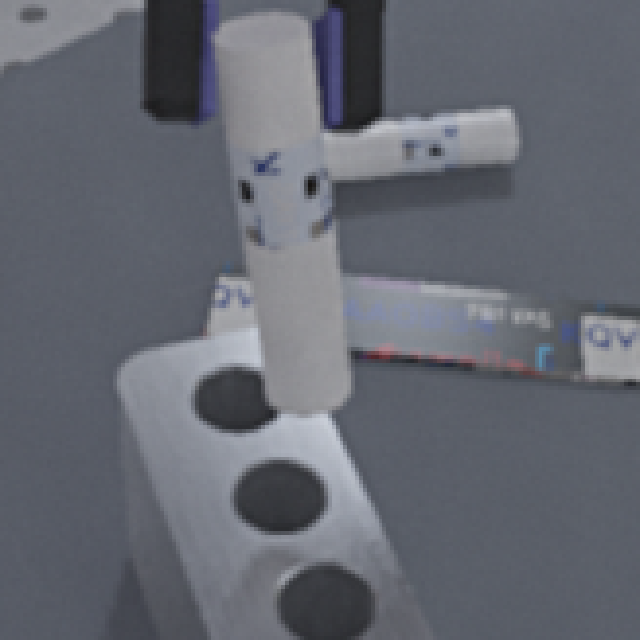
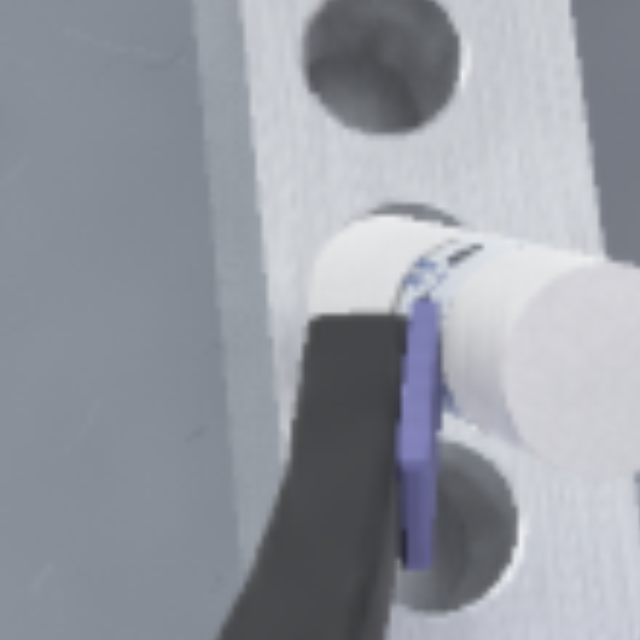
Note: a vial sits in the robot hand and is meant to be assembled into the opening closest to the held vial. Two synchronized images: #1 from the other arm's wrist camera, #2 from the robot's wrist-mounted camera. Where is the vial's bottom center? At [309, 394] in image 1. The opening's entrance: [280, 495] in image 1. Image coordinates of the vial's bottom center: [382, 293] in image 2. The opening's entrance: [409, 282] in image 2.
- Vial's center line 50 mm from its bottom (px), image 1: [272, 120]
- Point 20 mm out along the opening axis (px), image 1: [283, 418]
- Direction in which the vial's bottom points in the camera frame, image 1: [0.12, 0.82, 0.57]
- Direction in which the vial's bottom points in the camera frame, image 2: [-0.30, 0.09, 0.95]
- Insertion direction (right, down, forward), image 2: [-0.21, 0.34, 0.92]
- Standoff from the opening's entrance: 19.7 mm
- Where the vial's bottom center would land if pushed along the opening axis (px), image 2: [354, 328]
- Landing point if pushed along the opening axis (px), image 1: [304, 469]

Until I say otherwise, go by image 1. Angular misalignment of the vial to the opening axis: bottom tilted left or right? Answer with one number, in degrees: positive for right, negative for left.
9

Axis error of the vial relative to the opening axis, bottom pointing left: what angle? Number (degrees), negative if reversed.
-9

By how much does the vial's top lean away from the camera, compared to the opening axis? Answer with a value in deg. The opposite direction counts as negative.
13

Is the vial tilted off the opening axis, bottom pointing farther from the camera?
No

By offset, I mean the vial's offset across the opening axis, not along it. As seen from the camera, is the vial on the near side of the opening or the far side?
far

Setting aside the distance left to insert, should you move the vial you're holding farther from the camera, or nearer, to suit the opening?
Nearer

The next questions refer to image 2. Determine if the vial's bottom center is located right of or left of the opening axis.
Left

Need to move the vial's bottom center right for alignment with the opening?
Yes

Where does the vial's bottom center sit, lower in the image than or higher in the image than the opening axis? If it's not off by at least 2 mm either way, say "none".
Lower

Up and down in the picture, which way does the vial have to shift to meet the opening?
Up
